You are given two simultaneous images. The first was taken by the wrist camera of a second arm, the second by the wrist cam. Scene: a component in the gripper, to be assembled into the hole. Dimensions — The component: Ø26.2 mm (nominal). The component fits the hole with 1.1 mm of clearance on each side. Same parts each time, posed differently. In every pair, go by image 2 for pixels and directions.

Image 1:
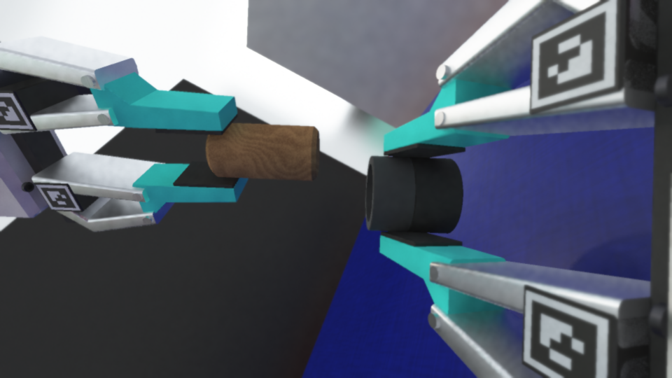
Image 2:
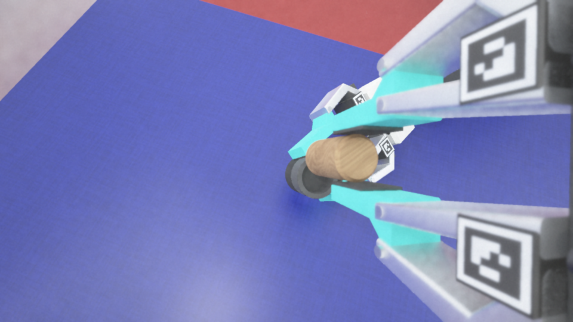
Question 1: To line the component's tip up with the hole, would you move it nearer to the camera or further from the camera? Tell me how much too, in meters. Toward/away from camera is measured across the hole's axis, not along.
further, 0.0097 m
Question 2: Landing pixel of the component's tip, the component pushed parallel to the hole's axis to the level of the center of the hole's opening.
(309, 157)
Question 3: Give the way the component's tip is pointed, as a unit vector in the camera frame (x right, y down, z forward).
[-0.25, -0.01, 0.97]

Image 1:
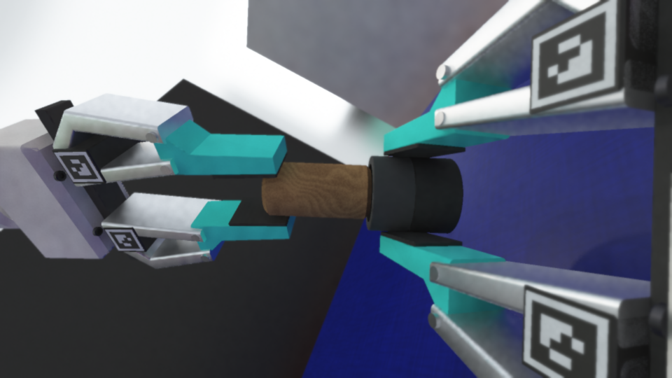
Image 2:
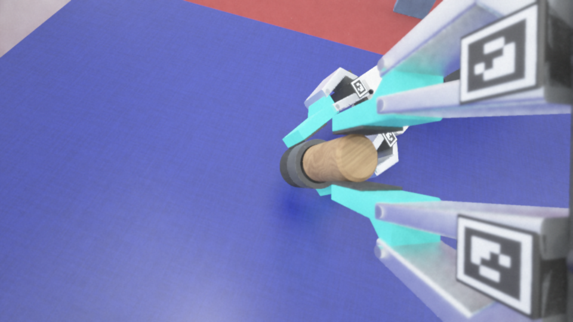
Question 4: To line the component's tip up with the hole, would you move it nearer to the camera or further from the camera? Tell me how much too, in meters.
nearer, 0.0002 m
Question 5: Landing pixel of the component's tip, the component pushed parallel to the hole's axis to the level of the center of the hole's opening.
(318, 163)
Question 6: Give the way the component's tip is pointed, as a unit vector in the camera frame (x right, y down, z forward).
[-0.30, 0.08, 0.95]

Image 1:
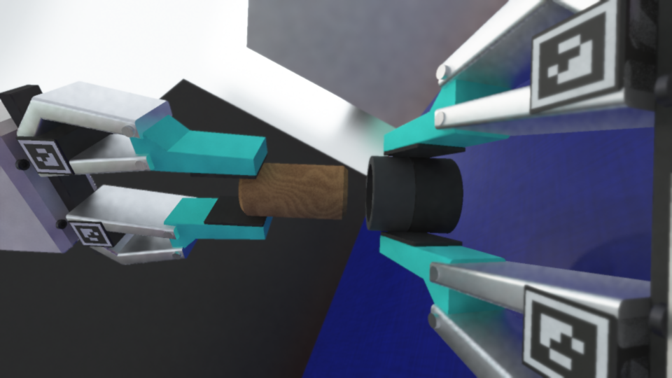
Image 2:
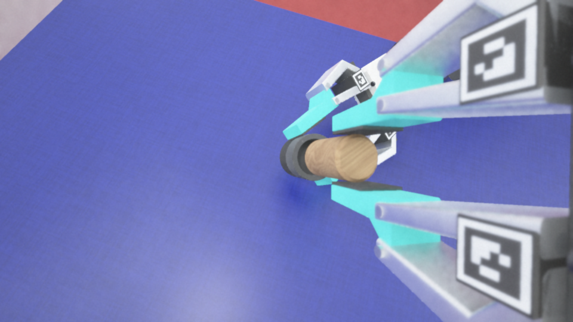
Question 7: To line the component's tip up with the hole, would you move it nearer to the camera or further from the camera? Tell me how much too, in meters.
nearer, 0.0003 m
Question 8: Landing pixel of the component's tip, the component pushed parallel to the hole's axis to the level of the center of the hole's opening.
(315, 157)
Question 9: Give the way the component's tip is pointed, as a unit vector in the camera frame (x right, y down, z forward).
[-0.26, -0.01, 0.97]
